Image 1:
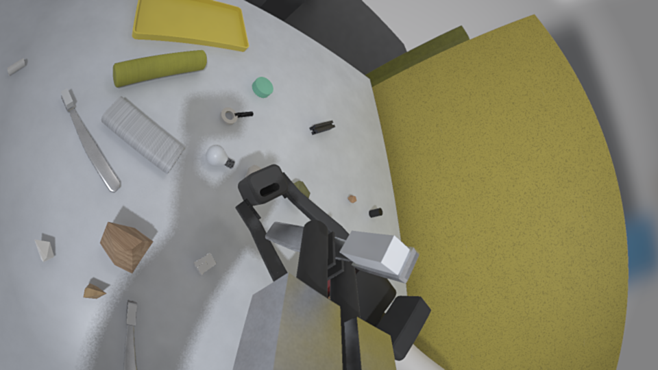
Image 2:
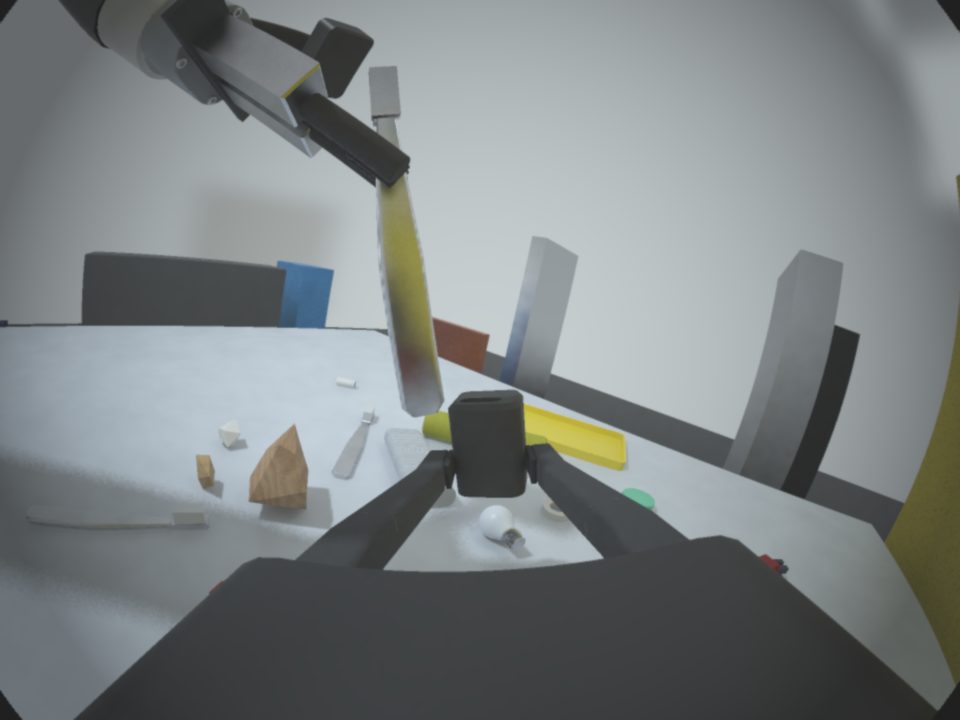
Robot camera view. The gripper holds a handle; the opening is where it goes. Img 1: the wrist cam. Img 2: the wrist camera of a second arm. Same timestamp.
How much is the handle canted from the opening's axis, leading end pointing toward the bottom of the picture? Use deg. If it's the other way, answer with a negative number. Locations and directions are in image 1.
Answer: -3

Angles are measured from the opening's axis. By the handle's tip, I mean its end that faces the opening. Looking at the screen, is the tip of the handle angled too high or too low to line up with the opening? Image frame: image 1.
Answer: Too high

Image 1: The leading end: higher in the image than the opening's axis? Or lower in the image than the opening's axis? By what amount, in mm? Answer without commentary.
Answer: lower, 33 mm

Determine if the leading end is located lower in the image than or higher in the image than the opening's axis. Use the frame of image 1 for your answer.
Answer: lower

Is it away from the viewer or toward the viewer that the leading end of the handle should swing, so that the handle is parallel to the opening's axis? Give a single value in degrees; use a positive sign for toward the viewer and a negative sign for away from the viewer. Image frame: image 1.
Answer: +1

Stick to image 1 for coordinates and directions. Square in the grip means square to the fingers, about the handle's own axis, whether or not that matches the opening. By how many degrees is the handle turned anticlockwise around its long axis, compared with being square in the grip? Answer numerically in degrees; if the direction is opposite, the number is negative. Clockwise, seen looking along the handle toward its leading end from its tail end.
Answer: +4

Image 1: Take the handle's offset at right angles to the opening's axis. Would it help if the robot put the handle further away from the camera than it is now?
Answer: Yes

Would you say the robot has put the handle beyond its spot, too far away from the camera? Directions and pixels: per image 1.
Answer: No

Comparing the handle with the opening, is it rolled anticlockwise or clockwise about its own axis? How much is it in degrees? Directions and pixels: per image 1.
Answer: anticlockwise, 28°

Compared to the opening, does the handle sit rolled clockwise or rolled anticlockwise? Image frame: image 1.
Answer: anticlockwise
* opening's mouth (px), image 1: [269, 189]
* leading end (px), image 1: [270, 230]
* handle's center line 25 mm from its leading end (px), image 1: [281, 233]
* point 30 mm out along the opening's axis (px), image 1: [283, 185]
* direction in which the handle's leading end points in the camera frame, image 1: [-0.52, 0.08, 0.85]
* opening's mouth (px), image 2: [480, 399]
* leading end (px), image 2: [425, 414]
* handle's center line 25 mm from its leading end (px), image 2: [413, 348]
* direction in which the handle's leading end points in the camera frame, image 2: [0.13, 0.98, 0.18]
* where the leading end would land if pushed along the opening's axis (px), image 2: [426, 422]
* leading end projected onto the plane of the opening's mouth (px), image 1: [269, 229]
